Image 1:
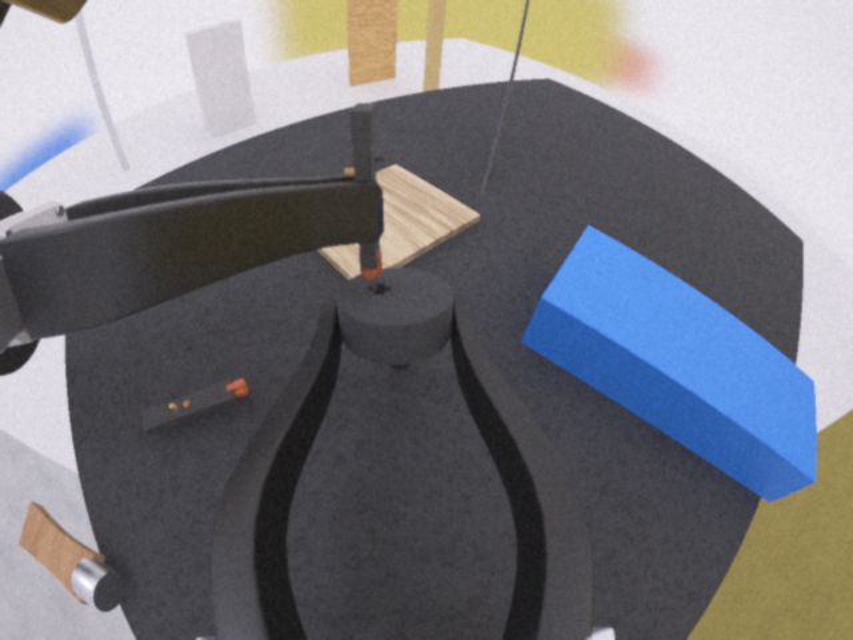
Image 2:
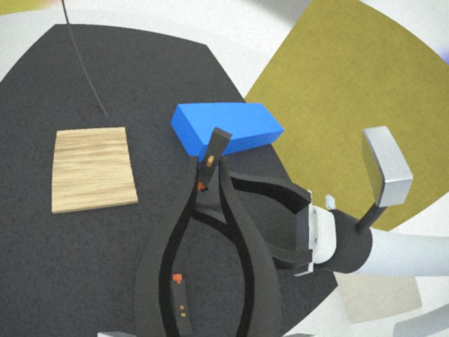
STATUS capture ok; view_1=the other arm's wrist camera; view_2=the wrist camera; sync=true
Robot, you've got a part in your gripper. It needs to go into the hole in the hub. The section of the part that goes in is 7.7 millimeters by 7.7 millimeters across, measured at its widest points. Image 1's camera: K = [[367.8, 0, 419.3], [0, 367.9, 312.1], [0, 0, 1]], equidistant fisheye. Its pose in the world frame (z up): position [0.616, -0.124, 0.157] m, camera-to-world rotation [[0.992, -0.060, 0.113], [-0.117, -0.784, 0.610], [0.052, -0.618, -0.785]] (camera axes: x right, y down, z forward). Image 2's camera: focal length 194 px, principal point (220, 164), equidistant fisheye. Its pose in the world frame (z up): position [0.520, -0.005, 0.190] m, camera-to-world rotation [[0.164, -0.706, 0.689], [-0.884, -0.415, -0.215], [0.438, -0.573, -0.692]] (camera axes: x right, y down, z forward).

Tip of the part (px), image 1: (371, 272)
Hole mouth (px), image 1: (379, 288)
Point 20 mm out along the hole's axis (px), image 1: (377, 236)
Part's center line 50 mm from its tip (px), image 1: (364, 136)
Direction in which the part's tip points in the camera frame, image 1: [-0.03, 0.72, 0.69]
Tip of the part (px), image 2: (199, 186)
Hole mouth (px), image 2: (203, 188)
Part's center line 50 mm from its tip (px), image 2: (218, 143)
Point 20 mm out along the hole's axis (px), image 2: (204, 172)
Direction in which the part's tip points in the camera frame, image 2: [-0.31, 0.62, 0.72]
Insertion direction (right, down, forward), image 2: [-0.12, 0.68, 0.72]
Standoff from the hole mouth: 5.4 mm
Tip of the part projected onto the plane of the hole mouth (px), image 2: (199, 189)
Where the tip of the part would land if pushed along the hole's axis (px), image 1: (372, 285)
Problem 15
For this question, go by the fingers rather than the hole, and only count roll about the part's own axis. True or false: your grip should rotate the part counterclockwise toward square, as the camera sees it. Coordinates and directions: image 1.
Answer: True
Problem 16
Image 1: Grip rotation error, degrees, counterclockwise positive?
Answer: -19°
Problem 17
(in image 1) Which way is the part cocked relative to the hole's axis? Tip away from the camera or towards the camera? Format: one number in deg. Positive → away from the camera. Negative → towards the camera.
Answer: 12
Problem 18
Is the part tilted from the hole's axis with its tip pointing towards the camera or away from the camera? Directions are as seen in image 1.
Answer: Away
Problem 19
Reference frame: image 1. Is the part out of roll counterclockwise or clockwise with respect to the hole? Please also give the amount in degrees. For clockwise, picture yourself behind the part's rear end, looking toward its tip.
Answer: Clockwise, 4 degrees
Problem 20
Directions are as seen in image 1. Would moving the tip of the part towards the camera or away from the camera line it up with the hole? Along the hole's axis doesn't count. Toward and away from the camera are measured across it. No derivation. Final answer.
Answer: Towards
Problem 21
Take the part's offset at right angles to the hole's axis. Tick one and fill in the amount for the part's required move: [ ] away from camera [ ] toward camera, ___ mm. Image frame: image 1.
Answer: Toward camera, 2.5 mm
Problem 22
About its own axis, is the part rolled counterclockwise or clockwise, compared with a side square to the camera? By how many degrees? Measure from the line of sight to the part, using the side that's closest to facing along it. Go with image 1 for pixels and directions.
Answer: Hard to tell from this view: probably between 18 degrees clockwise and 12 degrees counterclockwise. I'd look again from closer, or from another side.
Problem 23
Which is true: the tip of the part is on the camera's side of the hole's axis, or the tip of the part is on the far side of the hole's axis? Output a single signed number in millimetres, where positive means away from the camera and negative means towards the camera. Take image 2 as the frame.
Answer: -2.1
